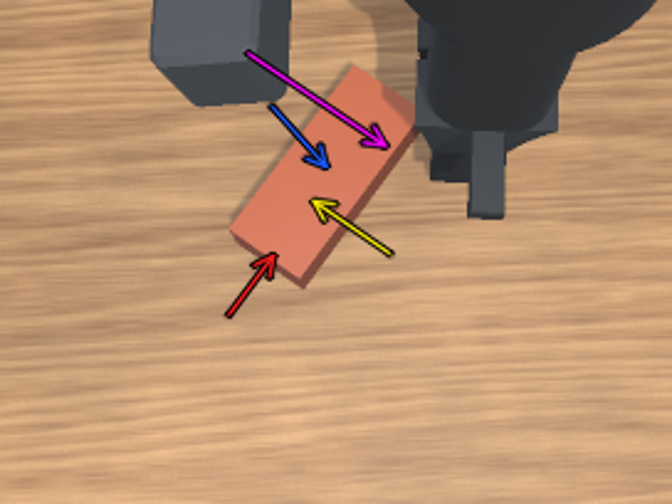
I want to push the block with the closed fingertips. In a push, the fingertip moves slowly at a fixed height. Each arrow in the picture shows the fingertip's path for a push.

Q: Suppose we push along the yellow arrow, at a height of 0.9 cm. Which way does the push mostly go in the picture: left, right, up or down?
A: left

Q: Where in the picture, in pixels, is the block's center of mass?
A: [328, 178]

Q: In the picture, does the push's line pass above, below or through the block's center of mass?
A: Below it

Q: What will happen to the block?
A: It slides, and turns clockwise by about 35° (seen from above).
